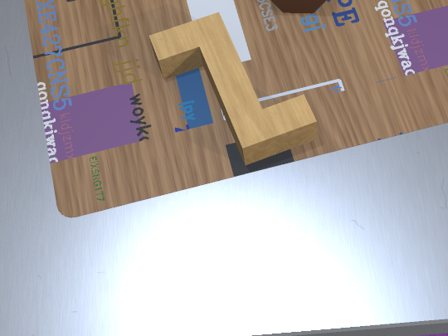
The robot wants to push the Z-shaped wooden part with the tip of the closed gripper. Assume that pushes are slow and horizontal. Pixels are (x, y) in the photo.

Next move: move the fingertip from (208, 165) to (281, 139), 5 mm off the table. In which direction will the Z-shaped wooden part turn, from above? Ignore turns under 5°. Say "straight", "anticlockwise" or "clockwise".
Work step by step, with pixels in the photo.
In the photo, it goes mostly right.
The center of mass is at (231, 86). Projected to the push's height, it's at (232, 92).
The push's line passes below the center of mass.
Pushing right, below the center of mass, turns it counterclockwise.
Answer: anticlockwise
